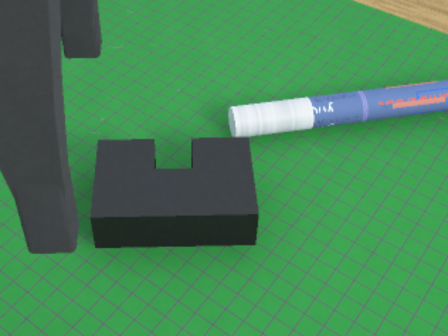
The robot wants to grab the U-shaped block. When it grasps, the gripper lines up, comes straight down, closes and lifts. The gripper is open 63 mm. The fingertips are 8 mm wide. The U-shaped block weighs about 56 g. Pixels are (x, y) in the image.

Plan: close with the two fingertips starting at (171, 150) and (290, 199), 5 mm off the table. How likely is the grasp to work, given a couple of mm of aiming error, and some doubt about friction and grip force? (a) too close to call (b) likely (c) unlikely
a
